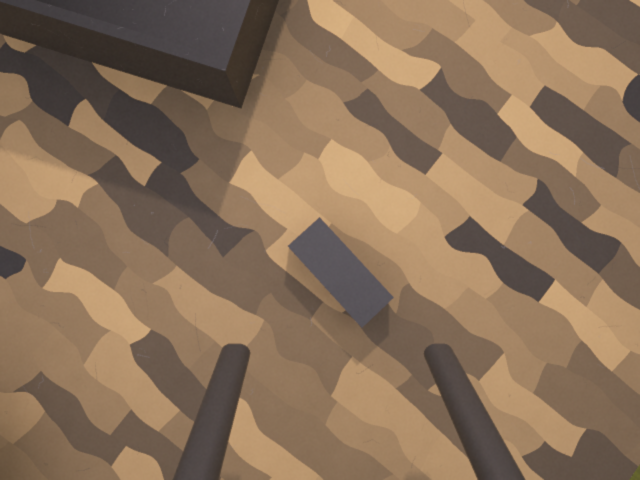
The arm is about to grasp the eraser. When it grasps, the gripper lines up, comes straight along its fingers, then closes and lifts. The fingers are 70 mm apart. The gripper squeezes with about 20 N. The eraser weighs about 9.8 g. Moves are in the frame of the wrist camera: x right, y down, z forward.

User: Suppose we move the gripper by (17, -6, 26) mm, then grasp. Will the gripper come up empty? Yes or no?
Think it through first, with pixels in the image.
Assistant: Open fingertips: (297, 323) and (444, 323)
Their height above the table: 9 mm
Way in: clear.
The fingers overlap it by 2 mm from their tips.
They only catch its edge, so the first finger pushes it aside.
Answer: Yes
